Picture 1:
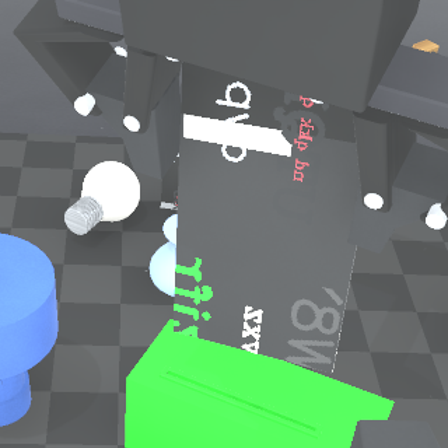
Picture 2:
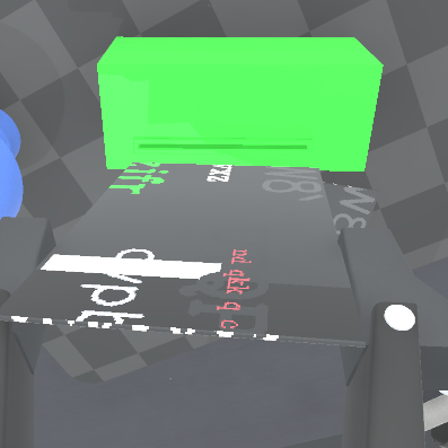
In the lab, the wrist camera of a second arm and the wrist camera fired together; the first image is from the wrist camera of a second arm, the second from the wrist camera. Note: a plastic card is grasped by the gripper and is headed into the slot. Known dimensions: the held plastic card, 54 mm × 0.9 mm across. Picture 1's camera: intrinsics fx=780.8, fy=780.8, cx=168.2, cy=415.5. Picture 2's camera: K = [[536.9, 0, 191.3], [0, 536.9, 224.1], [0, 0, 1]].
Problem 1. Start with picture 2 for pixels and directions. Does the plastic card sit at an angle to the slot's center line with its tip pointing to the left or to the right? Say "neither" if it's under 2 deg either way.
Right

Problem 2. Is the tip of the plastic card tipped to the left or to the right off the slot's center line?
Right

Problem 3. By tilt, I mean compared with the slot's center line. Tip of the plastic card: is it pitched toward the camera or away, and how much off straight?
Away, 9.3°

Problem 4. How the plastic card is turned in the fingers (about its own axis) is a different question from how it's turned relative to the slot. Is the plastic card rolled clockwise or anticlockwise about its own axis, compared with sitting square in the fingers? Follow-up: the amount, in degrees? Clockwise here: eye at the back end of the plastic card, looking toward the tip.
1.8 deg anticlockwise

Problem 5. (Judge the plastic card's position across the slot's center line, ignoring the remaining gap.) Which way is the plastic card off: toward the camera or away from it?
Toward the camera, 2.7 mm.

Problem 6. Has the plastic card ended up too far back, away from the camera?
No
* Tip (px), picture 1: (250, 351)
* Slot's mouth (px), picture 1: (239, 399)
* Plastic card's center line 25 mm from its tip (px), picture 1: (257, 282)
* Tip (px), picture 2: (223, 166)
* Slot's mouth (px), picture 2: (222, 147)
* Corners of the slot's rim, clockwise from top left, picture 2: (141, 144), (305, 145), (304, 150), (141, 148)
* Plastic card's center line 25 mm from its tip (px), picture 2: (214, 193)
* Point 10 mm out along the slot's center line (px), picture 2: (223, 159)
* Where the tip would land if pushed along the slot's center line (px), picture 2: (222, 139)
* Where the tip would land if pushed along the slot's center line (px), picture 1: (242, 394)

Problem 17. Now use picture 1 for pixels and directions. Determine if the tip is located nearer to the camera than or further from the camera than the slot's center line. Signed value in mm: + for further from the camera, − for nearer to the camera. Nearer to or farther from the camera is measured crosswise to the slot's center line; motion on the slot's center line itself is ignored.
2.6

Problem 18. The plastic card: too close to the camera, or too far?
Too far
